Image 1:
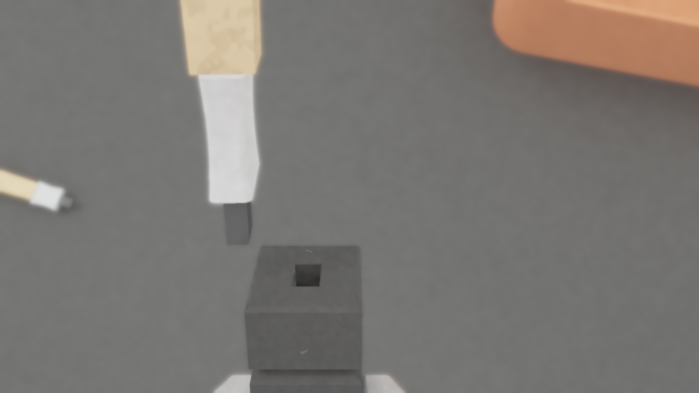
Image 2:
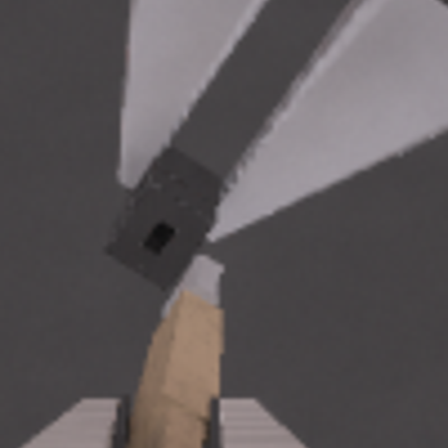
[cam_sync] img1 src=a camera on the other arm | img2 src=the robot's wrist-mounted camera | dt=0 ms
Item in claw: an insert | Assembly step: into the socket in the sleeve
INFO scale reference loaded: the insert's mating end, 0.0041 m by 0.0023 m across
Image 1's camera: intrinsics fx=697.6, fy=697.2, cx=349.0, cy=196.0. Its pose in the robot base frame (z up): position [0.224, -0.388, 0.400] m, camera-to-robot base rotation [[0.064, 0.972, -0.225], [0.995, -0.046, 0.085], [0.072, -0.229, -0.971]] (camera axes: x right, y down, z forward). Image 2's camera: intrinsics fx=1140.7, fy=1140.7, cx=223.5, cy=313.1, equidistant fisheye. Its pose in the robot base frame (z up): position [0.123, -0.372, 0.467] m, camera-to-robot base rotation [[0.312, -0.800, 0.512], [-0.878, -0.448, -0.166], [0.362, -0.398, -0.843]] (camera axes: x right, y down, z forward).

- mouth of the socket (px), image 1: (307,273)
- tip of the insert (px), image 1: (240,235)
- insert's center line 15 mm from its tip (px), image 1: (229,94)
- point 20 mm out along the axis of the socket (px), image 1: (301,89)
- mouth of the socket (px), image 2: (159,238)
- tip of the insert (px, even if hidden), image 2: (195,274)
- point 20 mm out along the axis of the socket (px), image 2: (146,287)
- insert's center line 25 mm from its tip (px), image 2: (183,344)
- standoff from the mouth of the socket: 4 mm
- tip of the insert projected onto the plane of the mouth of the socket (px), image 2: (196,263)
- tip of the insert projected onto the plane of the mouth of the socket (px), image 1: (242,273)

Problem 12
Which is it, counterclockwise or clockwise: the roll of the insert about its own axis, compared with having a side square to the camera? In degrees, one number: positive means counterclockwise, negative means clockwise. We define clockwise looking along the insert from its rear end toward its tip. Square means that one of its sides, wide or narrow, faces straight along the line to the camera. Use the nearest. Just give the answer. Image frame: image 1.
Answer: -7

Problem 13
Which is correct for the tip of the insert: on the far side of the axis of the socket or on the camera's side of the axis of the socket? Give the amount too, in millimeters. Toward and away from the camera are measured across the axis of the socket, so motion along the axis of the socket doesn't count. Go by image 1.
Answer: 1 mm to the far side

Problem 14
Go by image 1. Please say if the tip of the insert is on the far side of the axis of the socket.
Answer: yes

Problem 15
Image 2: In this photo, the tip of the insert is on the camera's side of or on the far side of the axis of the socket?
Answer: far side

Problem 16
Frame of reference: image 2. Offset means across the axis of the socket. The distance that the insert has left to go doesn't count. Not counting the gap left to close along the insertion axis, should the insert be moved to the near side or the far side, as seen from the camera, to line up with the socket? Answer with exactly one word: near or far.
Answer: near

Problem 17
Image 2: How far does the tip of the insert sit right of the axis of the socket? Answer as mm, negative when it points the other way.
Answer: 6

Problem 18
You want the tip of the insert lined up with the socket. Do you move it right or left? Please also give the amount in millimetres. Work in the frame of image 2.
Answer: 6 mm left
